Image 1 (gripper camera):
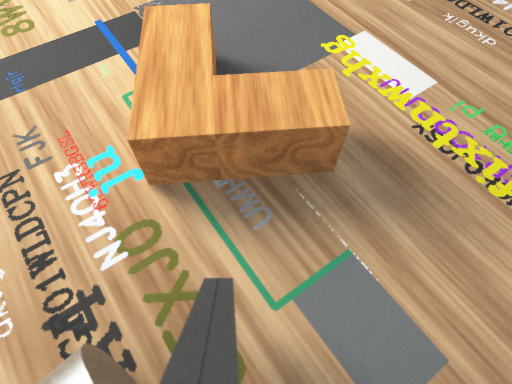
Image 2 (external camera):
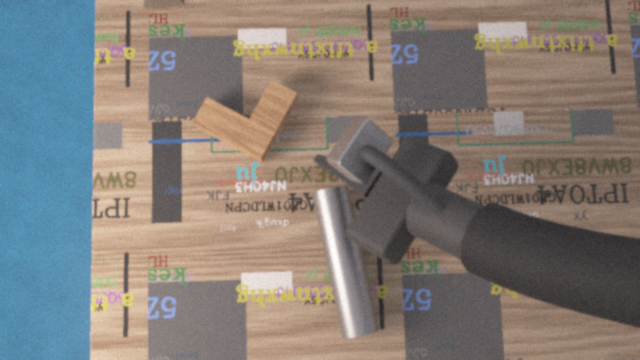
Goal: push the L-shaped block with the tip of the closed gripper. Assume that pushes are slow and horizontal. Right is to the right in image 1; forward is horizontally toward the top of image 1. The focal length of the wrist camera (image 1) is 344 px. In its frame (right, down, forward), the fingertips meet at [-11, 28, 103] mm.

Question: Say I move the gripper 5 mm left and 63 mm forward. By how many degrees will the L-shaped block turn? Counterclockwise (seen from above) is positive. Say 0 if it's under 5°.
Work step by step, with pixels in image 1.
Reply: The push goes from [219, 286] to [214, 126].
In image 1, it goes mostly up.
The center of mass is at [214, 101].
The push's line passes through the center of mass.
Pushing up, through the center of mass, slides it with almost no turn.
Answer: 0

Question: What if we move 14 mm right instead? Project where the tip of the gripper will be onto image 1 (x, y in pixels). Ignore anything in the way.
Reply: [267, 287]
